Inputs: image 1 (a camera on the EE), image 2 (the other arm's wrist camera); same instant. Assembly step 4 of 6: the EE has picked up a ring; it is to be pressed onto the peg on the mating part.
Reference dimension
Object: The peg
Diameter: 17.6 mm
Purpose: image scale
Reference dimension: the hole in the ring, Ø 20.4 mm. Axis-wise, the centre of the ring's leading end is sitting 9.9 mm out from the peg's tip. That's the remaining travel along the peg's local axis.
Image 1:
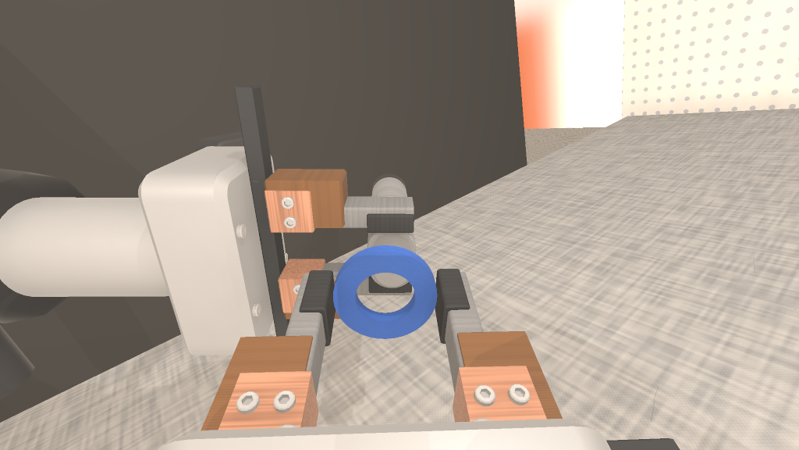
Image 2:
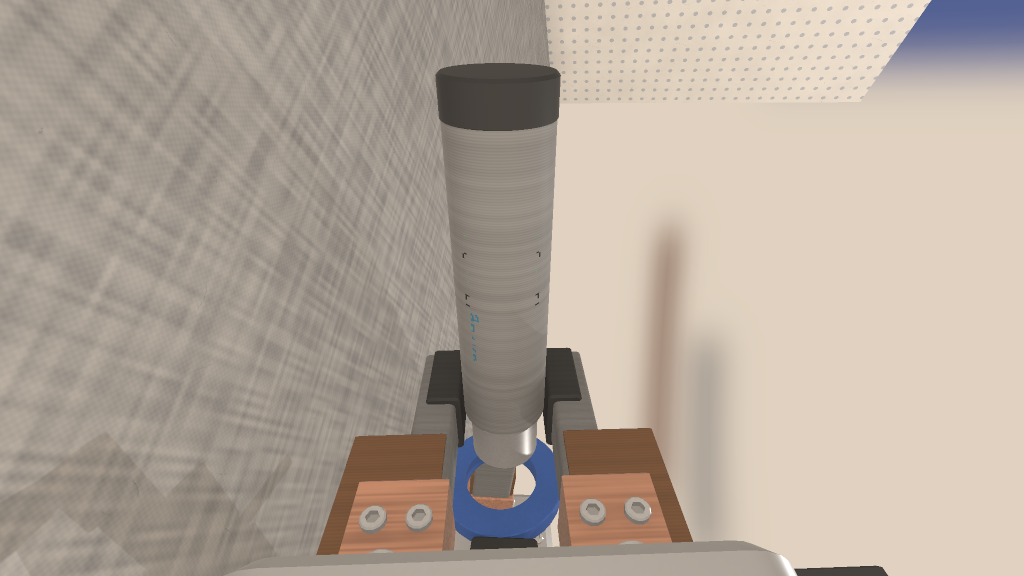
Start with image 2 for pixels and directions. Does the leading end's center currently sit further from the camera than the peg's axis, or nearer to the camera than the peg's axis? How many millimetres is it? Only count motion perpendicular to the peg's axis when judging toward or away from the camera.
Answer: 3 mm nearer

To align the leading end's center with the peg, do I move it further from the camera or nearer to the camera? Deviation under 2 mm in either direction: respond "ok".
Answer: further

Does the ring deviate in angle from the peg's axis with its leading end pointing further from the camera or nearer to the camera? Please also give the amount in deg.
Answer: 0°
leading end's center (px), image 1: (385,289)
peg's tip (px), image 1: (392,271)
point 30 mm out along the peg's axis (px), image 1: (394,324)
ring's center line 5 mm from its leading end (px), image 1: (385,297)
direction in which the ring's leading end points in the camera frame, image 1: [-0.05, -0.42, 0.91]
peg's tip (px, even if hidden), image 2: (505,445)
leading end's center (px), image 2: (501,476)
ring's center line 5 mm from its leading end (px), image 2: (501,486)
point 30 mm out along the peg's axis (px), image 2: (506,508)
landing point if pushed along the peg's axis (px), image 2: (500,454)
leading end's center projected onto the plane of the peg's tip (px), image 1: (385,274)
